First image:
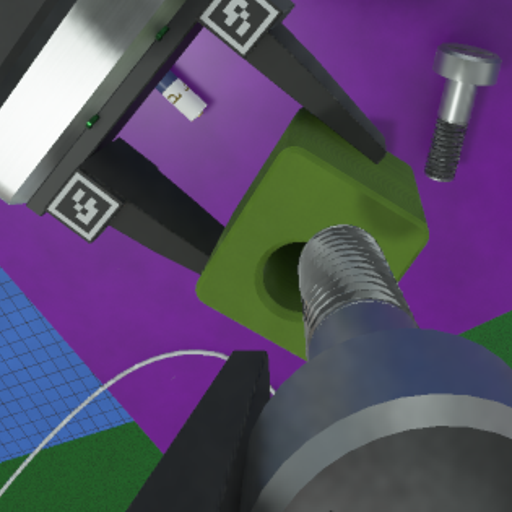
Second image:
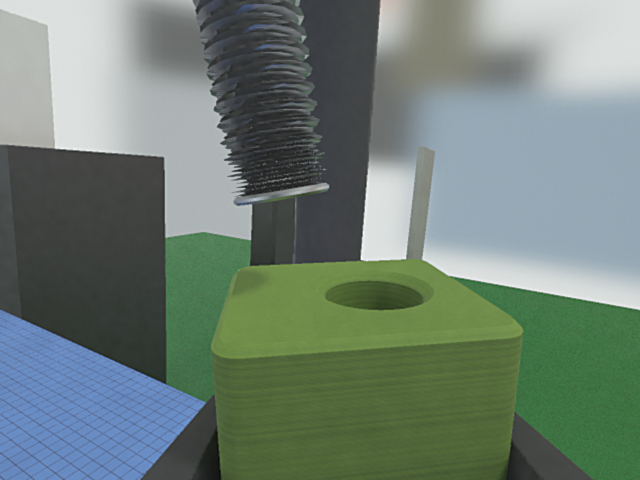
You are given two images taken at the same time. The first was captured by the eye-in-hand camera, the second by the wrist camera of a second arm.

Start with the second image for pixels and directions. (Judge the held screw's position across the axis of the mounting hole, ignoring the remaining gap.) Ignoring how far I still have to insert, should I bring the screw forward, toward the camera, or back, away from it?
I should bring it back.
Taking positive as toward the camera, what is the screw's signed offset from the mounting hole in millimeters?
+1.6 mm
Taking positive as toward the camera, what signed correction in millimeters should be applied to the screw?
-1.6 mm
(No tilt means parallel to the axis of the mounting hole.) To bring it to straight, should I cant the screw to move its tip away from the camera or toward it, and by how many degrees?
Tip away from the camera, 3°
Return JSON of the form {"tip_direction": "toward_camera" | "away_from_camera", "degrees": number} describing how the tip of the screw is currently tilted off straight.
{"tip_direction": "toward_camera", "degrees": 3}
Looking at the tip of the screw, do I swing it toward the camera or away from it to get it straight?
Away
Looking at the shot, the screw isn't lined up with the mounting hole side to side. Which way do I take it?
Right
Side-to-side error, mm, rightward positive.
-18.9 mm
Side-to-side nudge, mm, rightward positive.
18.9 mm
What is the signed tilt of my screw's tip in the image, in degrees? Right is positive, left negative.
9°
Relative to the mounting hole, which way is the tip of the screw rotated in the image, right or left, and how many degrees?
Right, 9 degrees
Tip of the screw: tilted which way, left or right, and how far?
9° to the right
